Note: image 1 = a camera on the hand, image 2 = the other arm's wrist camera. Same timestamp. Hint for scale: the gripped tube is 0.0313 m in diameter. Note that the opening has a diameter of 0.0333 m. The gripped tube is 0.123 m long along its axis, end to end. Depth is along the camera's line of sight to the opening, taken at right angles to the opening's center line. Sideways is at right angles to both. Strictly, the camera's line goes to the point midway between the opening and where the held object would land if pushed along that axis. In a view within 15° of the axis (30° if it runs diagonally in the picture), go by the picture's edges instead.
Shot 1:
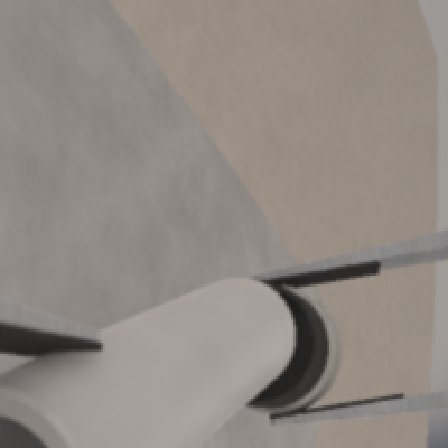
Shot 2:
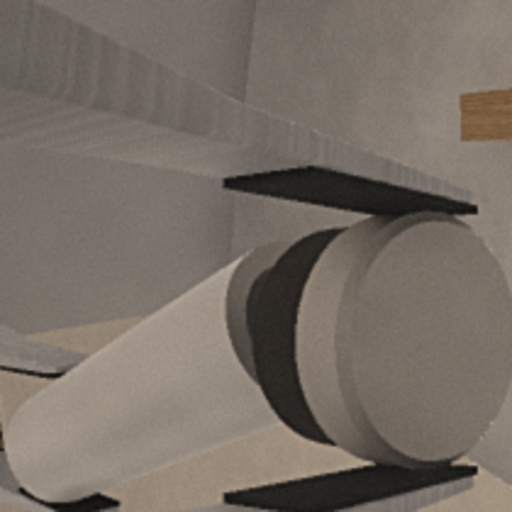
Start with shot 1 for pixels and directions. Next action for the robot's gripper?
Tilt the gripped tube's rear end 15.8° toward the top of the picture and 7.6° away from the viewer, pivoting on its tip. Move the gripped tube 1.3 mm toward the bottom of the picture and 1.7 mm toward the viewer. Then slide it straight in.
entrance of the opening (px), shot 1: (258, 344)
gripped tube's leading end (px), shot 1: (240, 333)
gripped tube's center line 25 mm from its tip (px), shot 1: (210, 351)
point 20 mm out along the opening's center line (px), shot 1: (234, 336)
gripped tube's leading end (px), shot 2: (299, 323)
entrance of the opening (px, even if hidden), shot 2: (338, 336)
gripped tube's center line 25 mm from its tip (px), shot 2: (228, 359)
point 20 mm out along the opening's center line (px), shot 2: (269, 333)
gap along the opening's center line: 12.0 mm
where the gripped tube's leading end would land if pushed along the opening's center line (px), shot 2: (342, 325)
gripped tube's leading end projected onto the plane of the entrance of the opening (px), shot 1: (254, 338)

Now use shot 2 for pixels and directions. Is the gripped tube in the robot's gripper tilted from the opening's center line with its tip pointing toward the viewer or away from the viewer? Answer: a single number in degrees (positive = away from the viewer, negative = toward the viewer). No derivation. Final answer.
-1.6

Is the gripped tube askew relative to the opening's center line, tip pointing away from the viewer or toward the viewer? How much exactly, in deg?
1.6° toward
